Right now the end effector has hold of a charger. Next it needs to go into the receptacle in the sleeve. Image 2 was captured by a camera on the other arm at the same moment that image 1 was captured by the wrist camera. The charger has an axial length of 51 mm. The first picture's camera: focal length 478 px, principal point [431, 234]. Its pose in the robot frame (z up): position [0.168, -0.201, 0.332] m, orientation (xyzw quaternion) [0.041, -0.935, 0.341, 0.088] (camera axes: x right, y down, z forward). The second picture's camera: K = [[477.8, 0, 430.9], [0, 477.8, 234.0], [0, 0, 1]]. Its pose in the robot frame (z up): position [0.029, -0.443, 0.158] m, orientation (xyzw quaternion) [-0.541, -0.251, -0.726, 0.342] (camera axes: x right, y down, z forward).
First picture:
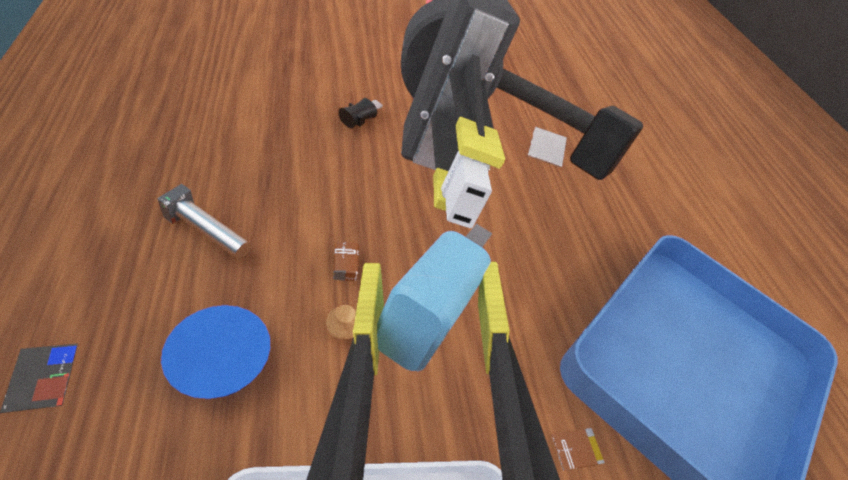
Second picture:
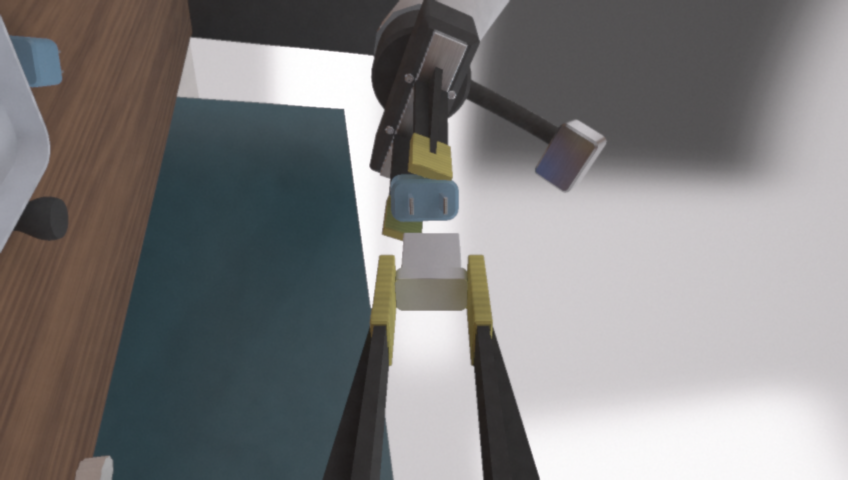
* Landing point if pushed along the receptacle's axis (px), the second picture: [428, 241]
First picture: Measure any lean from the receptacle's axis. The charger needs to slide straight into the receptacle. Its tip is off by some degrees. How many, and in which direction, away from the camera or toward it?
10 degrees, away from the camera.
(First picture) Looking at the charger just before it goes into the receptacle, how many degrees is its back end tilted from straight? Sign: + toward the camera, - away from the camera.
+10°
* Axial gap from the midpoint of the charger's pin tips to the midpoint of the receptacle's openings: 21.2 mm
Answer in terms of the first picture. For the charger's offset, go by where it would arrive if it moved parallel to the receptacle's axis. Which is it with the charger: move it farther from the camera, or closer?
Move it closer to the camera, 1.6 mm.
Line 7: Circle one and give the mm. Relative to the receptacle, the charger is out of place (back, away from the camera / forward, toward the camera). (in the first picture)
Back, away from the camera, 1.6 mm
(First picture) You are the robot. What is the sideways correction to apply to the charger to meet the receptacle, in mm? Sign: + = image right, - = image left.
-0.9 mm
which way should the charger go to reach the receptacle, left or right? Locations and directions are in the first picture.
left
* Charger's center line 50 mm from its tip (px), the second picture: [420, 192]
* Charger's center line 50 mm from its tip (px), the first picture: [407, 332]
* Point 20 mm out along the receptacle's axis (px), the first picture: [473, 237]
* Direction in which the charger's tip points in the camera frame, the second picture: [0.08, 0.19, -0.98]
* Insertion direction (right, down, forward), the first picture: [-0.01, -0.59, 0.81]
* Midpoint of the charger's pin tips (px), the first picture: [476, 242]
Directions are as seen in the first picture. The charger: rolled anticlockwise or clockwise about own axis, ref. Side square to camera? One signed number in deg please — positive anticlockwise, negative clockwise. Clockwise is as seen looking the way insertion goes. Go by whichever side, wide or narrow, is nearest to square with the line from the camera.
+7
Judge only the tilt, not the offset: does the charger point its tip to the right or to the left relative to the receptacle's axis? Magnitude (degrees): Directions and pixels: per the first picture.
Right, 25 deg
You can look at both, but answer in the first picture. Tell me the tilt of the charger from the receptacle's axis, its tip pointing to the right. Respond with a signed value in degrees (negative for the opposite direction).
+25
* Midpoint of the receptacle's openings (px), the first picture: [468, 205]
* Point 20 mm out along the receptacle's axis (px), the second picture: [431, 211]
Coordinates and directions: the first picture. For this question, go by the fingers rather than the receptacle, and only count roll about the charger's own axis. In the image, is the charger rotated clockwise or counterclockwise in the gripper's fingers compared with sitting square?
clockwise
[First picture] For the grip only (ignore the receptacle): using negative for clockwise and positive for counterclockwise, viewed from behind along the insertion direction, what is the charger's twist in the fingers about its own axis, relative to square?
-22°
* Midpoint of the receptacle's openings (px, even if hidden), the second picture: [431, 245]
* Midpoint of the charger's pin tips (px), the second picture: [428, 206]
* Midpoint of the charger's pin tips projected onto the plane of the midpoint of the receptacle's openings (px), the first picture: [471, 208]
